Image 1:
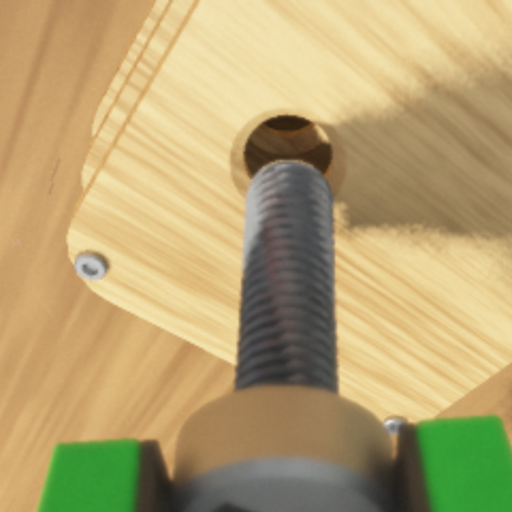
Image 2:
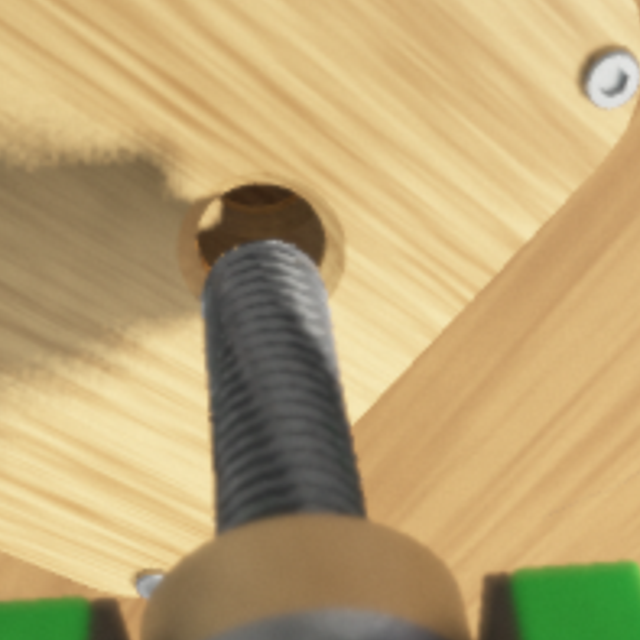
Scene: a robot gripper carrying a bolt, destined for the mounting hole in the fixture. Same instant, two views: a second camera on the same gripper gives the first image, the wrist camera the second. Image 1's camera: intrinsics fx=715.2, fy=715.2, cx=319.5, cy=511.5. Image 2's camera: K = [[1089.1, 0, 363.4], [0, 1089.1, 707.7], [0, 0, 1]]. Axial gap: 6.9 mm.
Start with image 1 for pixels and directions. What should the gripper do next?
It's lined up and straight, so push it straight in.
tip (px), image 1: (290, 197)
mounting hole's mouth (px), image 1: (288, 166)
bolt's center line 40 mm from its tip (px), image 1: (285, 436)
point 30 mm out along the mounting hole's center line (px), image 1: (292, 315)
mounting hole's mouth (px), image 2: (262, 255)
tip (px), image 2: (264, 296)
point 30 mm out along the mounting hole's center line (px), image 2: (276, 465)
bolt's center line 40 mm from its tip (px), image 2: (301, 609)
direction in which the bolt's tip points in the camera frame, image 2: [-0.12, -0.79, 0.60]
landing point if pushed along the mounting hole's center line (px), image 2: (261, 254)
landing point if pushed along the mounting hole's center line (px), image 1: (289, 167)
